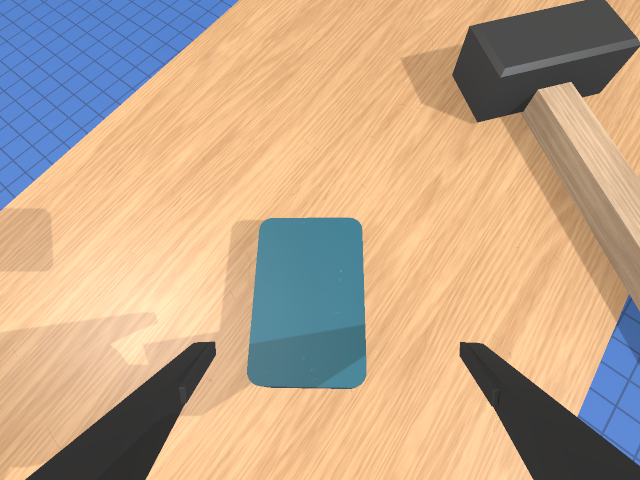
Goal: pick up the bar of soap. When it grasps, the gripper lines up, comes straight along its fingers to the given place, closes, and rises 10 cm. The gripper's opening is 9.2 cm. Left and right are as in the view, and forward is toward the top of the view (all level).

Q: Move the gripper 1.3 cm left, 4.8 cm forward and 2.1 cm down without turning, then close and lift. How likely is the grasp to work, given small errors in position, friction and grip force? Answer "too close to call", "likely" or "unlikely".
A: unlikely
